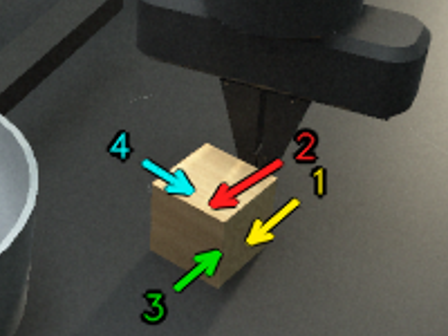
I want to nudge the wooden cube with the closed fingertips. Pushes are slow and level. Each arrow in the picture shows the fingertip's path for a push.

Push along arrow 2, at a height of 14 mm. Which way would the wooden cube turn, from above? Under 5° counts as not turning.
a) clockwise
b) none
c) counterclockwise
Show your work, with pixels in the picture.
The push goes from (278, 163) to (214, 203).
In the picture, it goes mostly left.
The center of mass is at (211, 214). Projected to the push's height, it's at (211, 224).
The push's line passes above the center of mass.
Pushing left, above the center of mass, turns it counterclockwise.
Answer: c
